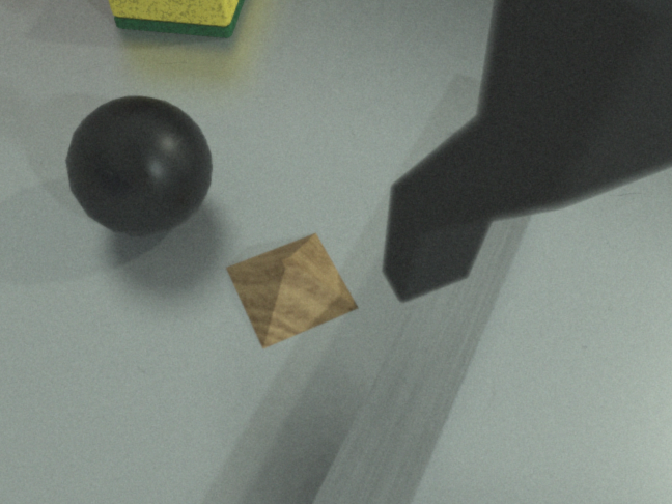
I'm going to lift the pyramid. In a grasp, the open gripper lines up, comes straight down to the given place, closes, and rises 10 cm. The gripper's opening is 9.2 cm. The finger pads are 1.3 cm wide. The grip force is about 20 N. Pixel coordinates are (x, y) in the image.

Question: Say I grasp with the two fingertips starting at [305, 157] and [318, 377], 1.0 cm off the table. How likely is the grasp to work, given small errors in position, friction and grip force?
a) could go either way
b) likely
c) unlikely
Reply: c
